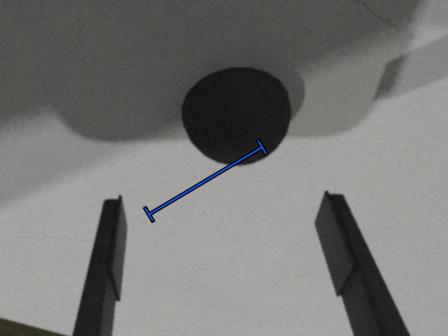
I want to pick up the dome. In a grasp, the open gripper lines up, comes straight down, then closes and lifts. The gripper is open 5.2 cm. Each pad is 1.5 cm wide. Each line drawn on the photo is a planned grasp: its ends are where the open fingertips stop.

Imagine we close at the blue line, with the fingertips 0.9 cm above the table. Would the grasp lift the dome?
No
